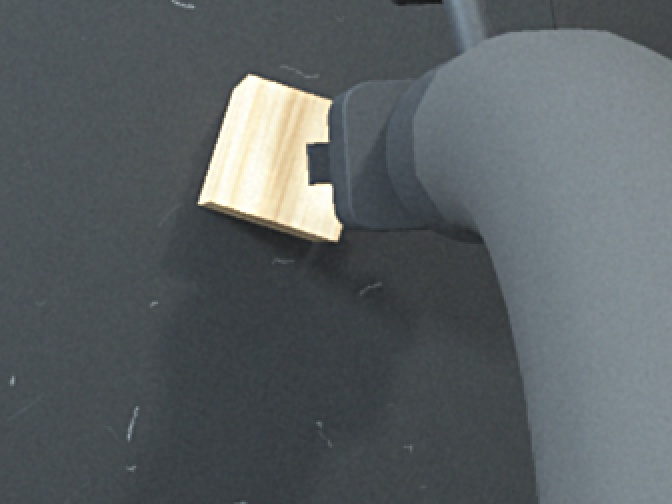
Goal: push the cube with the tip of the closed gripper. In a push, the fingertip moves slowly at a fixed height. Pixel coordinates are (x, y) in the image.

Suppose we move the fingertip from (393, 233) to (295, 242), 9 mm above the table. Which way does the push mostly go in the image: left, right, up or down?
left

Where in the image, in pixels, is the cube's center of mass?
(282, 161)

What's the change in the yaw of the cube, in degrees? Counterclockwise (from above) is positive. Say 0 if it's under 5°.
-27
